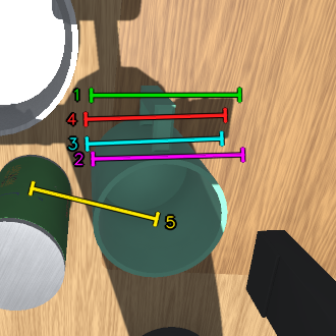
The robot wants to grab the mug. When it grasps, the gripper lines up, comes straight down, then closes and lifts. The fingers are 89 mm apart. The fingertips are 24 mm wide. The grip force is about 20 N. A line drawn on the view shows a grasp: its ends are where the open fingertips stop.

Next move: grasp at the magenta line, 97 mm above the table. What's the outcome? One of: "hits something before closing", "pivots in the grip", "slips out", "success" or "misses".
slips out
